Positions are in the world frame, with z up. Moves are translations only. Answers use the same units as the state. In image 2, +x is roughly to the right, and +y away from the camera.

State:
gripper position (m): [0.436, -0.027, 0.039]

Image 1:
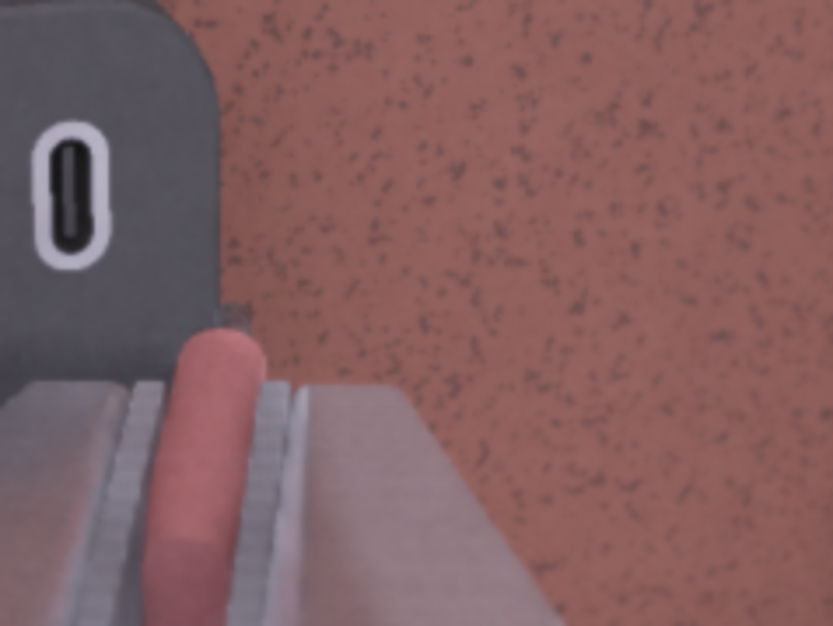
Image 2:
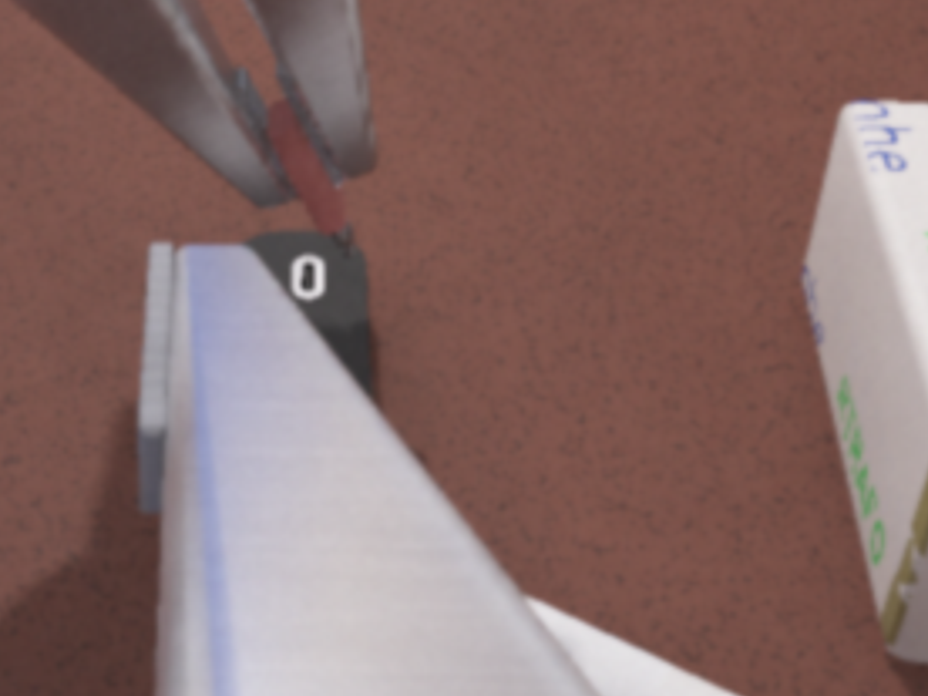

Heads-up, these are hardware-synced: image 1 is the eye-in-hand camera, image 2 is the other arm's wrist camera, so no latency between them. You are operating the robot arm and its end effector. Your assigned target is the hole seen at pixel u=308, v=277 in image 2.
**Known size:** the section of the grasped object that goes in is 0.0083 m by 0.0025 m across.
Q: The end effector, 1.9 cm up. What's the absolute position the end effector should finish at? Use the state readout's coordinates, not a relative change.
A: [0.436, -0.027, 0.058]

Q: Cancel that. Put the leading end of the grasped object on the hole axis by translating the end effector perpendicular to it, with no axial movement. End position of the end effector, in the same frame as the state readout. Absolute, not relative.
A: [0.429, -0.020, 0.039]
